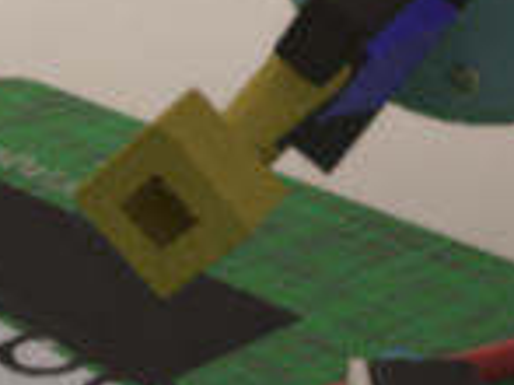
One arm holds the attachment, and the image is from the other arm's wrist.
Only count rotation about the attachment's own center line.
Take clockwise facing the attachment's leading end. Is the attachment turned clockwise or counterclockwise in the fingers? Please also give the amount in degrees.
clockwise, 12 deg
